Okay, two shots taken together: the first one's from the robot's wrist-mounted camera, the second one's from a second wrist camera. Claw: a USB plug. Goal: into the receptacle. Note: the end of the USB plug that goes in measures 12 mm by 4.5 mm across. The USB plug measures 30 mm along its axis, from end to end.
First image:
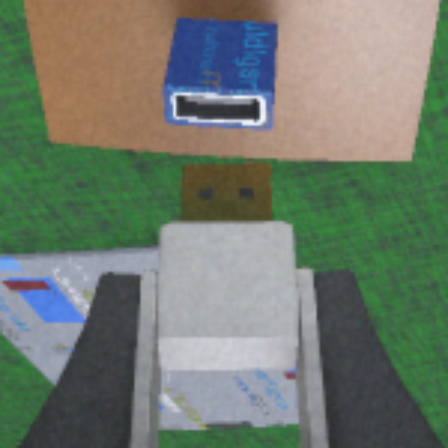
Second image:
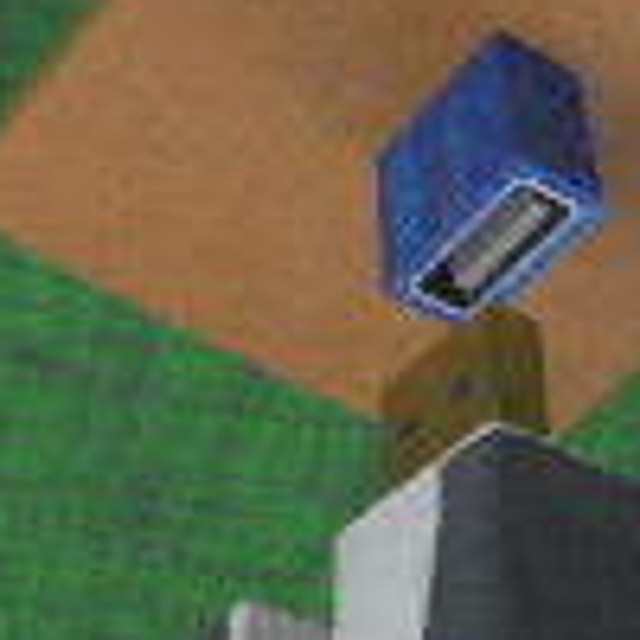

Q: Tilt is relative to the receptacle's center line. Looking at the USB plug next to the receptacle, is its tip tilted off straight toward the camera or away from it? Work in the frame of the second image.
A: Its tip is tilted off toward the camera.
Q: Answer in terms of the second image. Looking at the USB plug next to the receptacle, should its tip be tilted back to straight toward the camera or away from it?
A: Its tip should be tilted back away from the camera.
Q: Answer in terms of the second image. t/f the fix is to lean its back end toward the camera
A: true
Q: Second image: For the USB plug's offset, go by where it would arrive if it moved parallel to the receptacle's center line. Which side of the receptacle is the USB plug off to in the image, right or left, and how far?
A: Left, 3.0 mm
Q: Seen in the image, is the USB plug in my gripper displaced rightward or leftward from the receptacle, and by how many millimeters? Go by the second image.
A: Leftward, 3.0 mm
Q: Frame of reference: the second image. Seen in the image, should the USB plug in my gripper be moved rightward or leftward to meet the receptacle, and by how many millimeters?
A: Rightward, 3.0 mm
